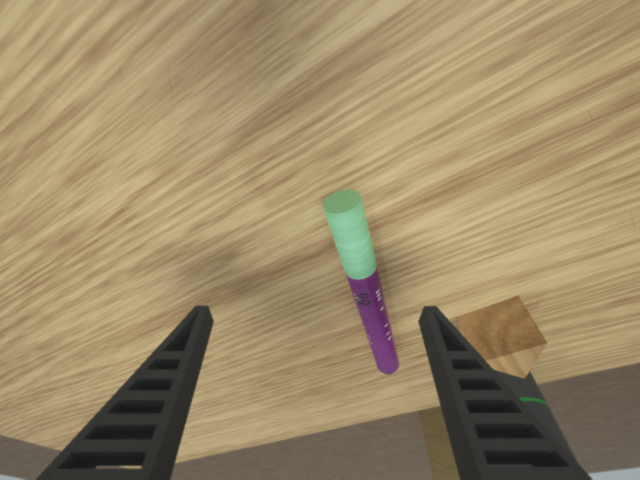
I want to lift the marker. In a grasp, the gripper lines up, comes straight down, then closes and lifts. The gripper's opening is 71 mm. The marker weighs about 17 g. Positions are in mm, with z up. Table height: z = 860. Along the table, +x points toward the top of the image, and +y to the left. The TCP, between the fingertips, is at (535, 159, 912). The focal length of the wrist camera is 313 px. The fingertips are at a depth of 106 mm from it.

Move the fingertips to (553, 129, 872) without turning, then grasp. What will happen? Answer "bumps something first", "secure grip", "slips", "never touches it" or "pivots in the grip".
slips

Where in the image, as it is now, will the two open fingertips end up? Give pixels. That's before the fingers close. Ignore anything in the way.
(302, 202) and (481, 203)
